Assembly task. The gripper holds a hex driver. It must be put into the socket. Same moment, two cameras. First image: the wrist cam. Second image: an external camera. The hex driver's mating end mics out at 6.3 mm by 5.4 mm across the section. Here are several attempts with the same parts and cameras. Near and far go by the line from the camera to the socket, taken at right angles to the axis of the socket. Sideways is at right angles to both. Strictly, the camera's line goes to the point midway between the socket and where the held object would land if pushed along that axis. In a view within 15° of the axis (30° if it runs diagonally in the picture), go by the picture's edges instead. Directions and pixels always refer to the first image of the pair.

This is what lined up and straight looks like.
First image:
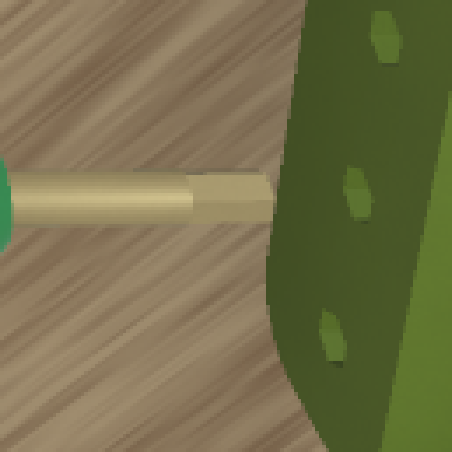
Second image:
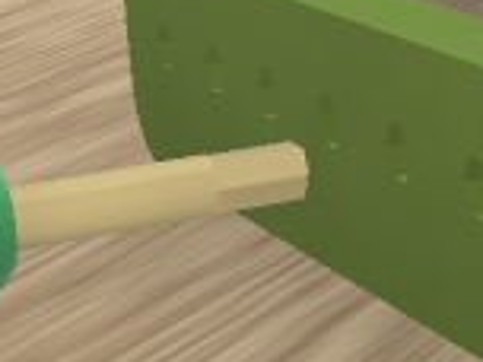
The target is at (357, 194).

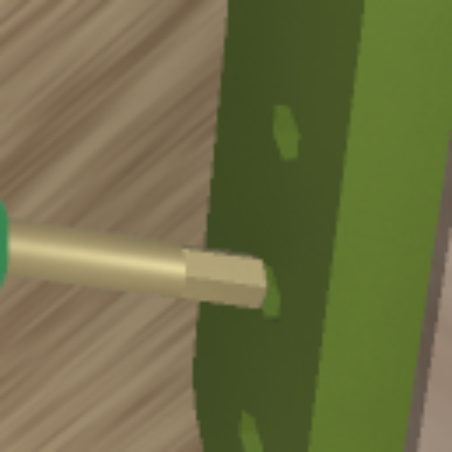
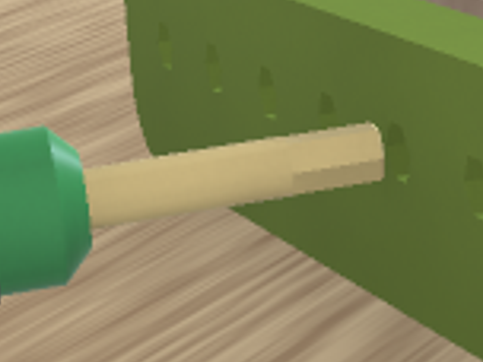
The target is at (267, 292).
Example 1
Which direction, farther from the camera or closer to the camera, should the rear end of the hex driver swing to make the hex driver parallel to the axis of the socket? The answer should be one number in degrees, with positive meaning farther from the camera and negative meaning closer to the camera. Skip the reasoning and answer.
4.3

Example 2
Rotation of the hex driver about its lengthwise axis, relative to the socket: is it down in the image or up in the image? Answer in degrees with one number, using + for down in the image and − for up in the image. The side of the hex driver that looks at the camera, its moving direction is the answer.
3.8

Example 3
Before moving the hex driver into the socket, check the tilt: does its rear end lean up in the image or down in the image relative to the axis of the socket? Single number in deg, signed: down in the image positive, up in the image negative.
-7.8

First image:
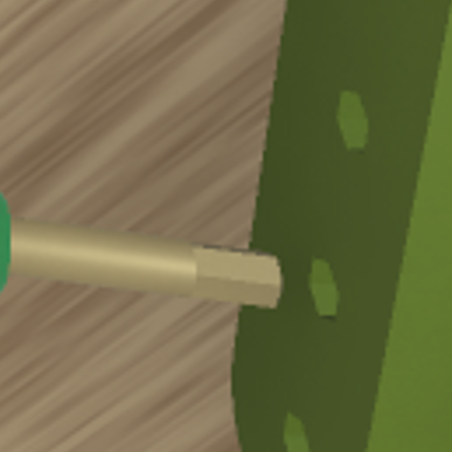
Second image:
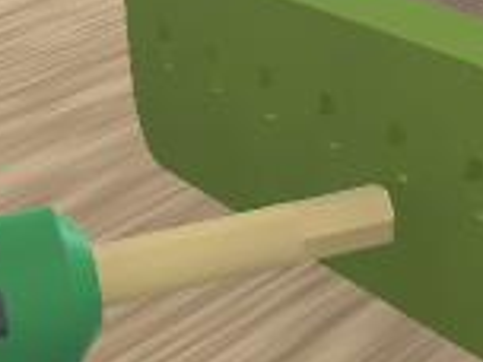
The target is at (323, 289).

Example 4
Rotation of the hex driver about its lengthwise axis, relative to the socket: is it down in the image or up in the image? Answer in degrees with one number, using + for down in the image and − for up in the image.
2.3

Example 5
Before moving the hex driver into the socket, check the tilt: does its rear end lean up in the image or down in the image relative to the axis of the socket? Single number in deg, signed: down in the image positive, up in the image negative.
-5.9

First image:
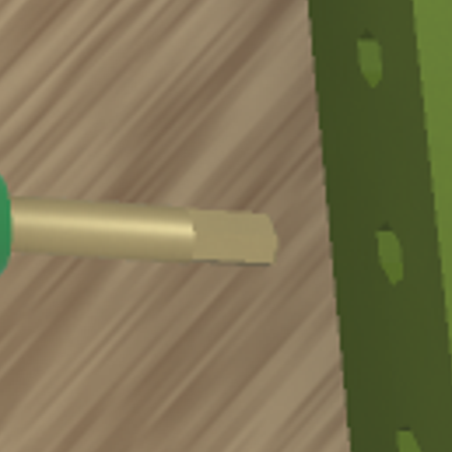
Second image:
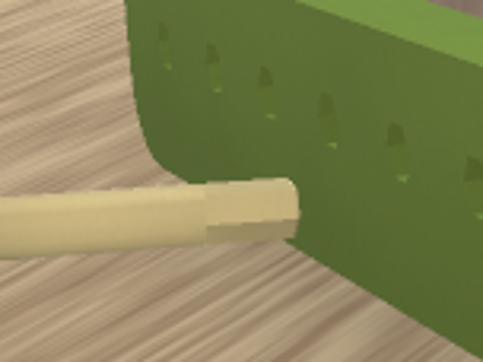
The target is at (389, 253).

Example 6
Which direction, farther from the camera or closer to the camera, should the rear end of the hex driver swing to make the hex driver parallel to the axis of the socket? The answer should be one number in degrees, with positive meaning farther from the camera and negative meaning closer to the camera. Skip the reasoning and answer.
5.7

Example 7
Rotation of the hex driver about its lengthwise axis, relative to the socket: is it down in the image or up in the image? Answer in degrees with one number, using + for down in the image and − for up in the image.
9.5

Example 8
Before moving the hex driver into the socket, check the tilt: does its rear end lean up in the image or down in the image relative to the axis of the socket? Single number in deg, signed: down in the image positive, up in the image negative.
-3.0

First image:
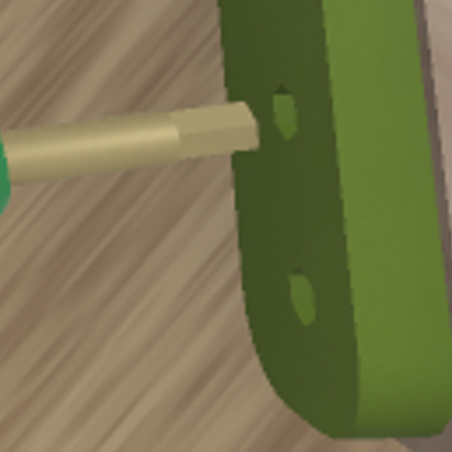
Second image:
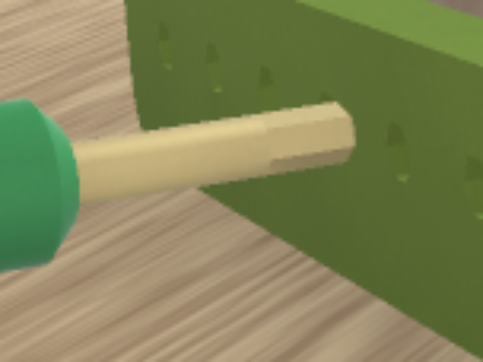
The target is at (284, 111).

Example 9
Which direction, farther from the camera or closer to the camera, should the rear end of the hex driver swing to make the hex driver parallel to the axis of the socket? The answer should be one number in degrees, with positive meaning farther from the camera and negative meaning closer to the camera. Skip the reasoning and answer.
1.0

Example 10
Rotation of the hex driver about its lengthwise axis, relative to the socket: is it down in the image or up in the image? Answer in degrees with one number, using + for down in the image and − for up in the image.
19.5

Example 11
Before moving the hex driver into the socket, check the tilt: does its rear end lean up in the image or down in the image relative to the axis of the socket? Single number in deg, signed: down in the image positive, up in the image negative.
6.6

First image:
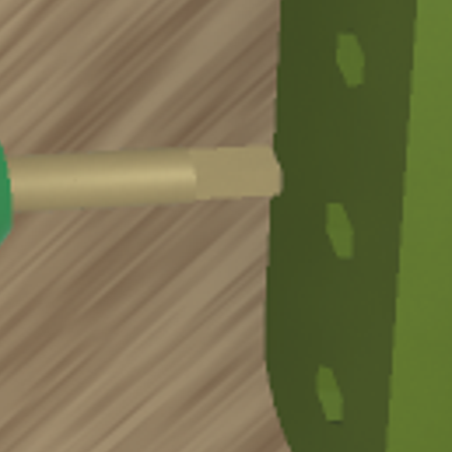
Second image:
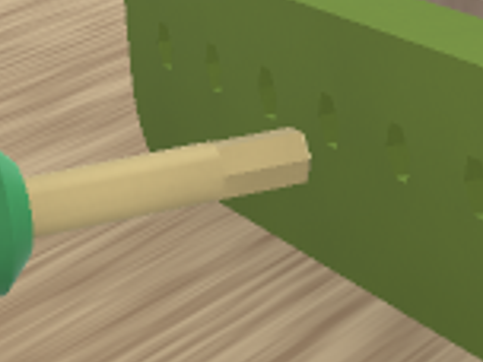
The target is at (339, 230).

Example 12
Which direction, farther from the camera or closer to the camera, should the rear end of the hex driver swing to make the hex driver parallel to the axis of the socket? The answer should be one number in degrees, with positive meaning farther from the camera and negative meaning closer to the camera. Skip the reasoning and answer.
-2.1

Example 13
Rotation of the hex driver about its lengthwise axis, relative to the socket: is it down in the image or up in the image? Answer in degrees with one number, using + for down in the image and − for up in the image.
0.4

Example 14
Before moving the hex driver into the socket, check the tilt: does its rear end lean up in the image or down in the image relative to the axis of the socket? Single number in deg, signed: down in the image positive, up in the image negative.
2.2
